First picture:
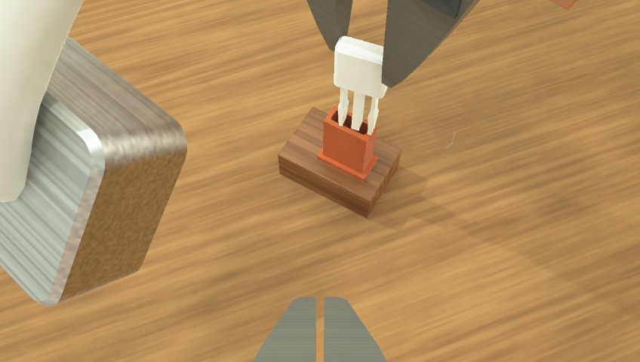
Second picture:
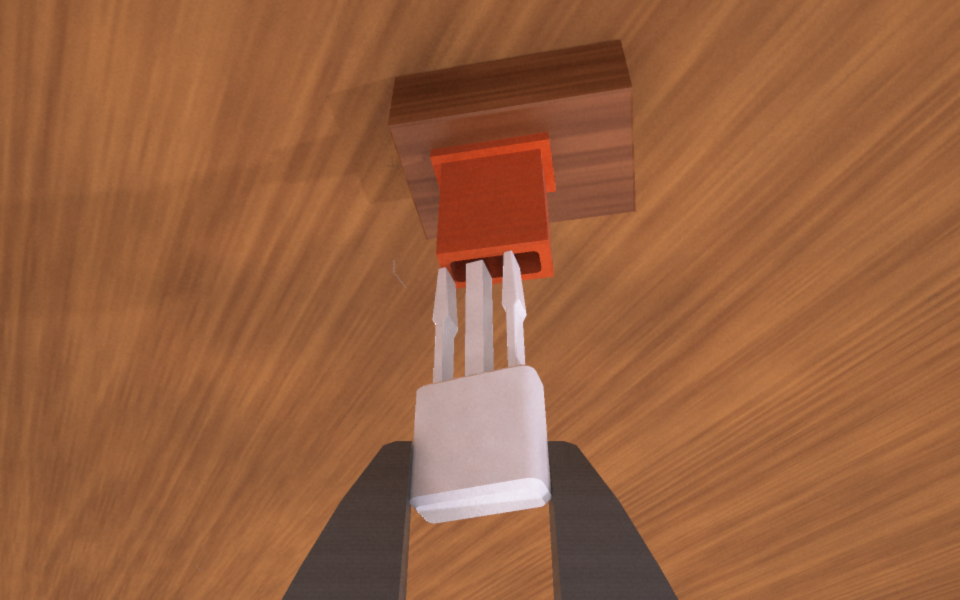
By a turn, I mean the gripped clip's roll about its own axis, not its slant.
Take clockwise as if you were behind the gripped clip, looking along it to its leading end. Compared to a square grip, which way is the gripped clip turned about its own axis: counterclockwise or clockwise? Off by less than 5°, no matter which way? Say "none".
Counterclockwise
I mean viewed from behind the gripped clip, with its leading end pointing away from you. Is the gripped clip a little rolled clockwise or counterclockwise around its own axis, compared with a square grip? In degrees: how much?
19.7° counterclockwise
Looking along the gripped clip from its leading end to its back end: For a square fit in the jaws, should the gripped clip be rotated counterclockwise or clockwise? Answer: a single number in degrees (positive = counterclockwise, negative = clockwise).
19.7
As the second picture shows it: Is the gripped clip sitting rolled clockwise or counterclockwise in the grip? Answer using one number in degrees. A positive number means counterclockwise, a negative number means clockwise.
19.7
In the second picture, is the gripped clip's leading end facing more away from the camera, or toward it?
Away
